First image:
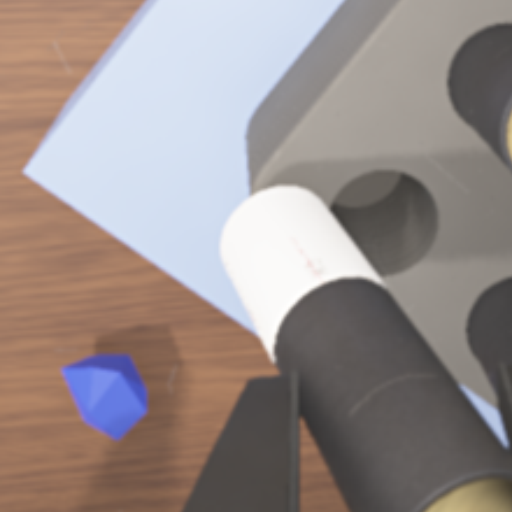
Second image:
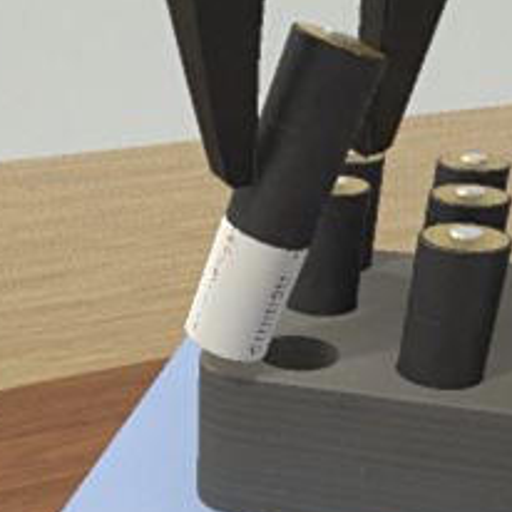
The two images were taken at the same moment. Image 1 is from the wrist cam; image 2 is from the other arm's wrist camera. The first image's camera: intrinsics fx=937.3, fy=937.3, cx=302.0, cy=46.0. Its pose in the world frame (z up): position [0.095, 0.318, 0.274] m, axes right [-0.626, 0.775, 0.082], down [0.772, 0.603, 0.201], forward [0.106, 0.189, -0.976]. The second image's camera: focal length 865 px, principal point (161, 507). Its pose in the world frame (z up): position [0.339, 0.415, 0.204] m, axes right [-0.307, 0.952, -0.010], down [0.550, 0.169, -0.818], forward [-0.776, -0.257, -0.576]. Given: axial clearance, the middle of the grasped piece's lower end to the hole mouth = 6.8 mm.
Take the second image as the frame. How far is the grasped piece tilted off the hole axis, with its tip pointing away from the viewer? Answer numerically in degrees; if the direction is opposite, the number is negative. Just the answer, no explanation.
0

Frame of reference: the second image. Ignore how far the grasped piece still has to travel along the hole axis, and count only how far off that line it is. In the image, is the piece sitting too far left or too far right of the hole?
Left

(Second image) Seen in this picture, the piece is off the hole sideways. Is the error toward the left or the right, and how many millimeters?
Toward the left, 18.7 mm

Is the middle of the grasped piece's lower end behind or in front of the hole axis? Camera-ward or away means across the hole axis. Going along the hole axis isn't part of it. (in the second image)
In front

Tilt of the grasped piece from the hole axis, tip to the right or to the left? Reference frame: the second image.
Left

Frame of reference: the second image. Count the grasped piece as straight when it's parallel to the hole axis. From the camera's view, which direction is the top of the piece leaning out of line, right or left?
Right
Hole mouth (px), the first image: (382, 223)
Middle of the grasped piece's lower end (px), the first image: (276, 237)
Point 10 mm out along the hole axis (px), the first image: (392, 245)
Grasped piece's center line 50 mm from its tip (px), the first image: (394, 427)
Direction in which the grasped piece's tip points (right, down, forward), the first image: [-0.34, -0.33, 0.88]
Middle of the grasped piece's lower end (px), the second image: (224, 339)
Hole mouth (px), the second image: (298, 352)
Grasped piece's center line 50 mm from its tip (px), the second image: (302, 139)
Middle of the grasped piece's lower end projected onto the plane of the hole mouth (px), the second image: (224, 364)
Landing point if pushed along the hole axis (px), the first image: (274, 223)
